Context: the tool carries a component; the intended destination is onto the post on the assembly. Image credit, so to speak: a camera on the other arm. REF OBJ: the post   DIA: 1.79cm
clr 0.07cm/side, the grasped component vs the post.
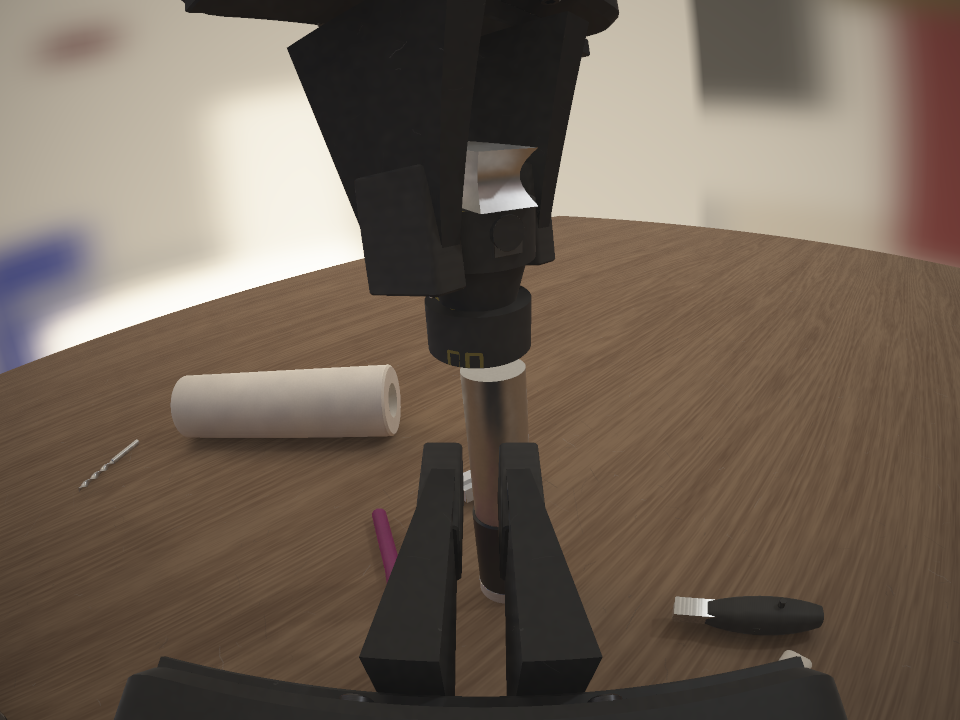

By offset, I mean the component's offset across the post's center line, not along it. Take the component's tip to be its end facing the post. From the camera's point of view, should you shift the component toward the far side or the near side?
The far side

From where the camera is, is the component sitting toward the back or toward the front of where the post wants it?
front

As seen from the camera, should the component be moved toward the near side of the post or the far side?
far

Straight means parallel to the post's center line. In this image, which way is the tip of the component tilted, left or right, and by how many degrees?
Left, 2 degrees

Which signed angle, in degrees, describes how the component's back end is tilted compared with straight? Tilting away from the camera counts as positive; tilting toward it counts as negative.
-6°

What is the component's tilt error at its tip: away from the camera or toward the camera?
The tip is off by 6° away from the camera.

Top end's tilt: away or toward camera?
toward

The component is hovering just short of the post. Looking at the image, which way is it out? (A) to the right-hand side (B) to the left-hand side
B
